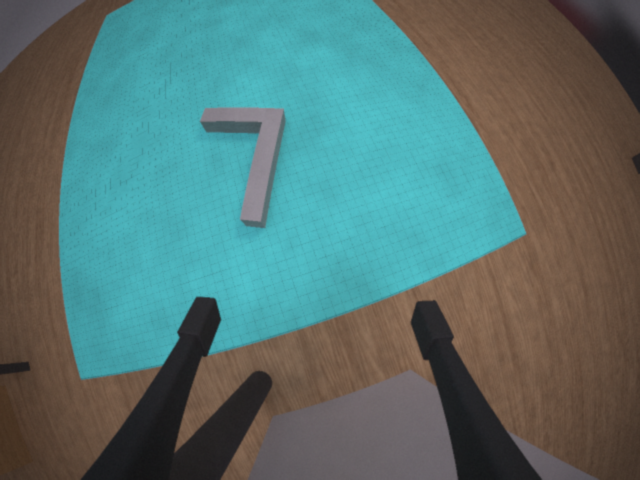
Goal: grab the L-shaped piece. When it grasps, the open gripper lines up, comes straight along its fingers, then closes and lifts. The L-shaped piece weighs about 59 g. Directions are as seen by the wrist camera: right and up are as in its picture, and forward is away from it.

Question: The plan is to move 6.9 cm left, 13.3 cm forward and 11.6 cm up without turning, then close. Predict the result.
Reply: It's held firmly, and lifts cleanly.

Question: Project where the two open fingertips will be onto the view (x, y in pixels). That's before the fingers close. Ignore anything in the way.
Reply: (205, 150) and (288, 147)

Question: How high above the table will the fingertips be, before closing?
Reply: 1.0 cm
